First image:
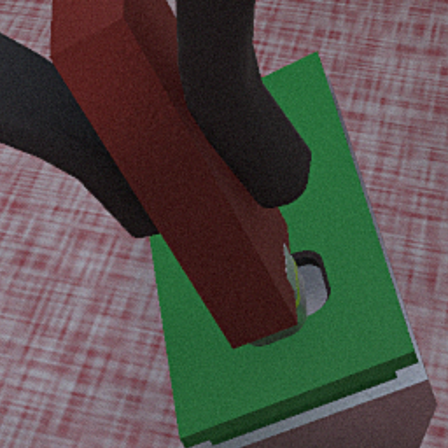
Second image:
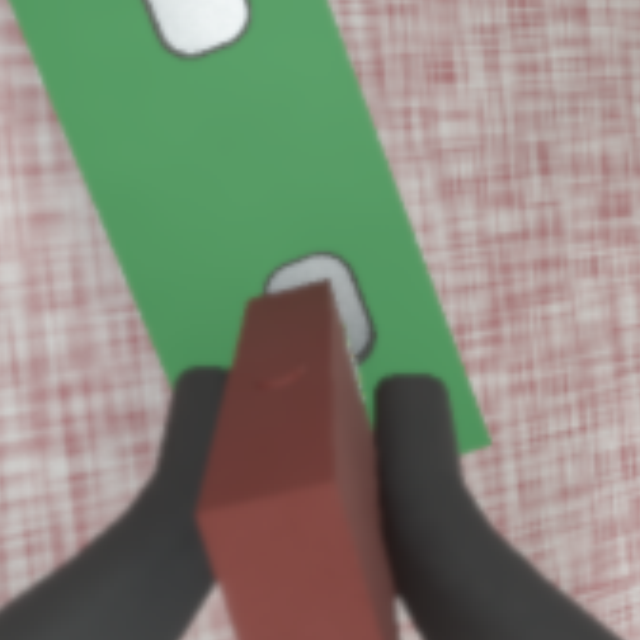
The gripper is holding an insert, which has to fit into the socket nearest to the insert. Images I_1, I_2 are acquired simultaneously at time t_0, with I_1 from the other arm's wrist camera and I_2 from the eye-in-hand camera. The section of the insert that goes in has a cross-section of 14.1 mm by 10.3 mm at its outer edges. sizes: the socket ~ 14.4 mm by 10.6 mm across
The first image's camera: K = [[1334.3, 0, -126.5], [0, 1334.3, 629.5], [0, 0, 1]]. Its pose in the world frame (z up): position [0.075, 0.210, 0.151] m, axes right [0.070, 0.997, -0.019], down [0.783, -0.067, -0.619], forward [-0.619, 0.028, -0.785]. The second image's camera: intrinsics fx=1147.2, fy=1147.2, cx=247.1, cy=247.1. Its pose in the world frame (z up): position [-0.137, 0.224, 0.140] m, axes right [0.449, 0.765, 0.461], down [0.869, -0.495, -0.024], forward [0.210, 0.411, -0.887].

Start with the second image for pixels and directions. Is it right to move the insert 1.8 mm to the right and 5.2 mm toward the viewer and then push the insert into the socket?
Not yet. Swing the insert's back end 4 deg to the right, pivoting on its tip. Twist it 5 deg anticlockwise, as seen from its back end. Then make that move, and guide it straight in.
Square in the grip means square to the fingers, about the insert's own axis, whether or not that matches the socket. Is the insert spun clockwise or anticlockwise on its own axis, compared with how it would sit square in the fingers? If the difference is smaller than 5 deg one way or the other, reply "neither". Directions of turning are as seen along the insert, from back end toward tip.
anticlockwise
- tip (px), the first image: x=275, y=311
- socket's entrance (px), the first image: x=288, y=288
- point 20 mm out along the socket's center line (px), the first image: x=246, y=193
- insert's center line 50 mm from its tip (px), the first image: x=132, y=65
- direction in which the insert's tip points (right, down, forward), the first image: [0.58, 0.51, 0.64]
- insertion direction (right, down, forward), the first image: [0.52, 0.54, 0.66]
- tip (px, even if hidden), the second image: x=313, y=360
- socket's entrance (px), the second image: x=319, y=316
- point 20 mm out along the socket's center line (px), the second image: x=329, y=360
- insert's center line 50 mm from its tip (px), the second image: x=309, y=551
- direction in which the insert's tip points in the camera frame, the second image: [0.06, -0.22, 0.97]
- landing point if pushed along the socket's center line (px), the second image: x=313, y=358
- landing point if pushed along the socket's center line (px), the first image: x=276, y=314
